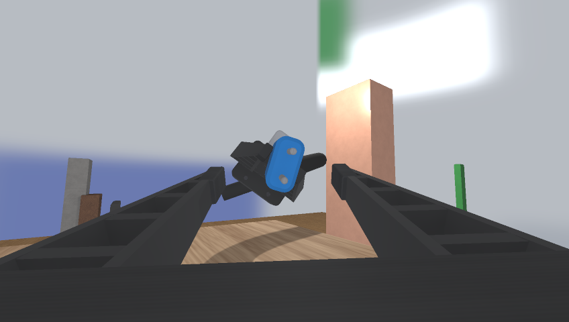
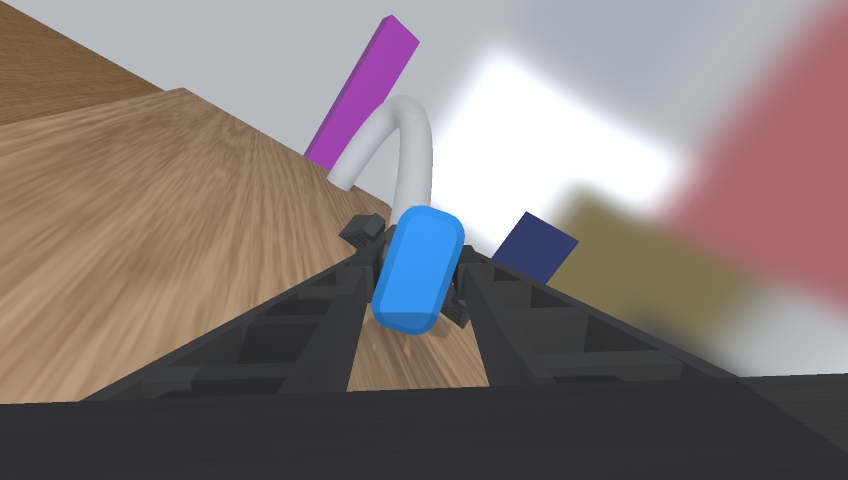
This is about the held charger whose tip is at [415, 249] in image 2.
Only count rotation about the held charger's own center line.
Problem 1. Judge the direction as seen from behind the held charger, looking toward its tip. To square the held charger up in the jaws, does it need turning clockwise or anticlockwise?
Anticlockwise
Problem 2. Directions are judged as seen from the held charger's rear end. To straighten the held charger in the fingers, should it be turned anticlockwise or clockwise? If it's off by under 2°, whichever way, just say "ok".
Anticlockwise
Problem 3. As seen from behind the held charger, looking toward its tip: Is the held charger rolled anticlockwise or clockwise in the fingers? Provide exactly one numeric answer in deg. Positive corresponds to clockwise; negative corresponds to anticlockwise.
20
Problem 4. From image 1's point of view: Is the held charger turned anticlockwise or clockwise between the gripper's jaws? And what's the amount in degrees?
Anticlockwise, 20°
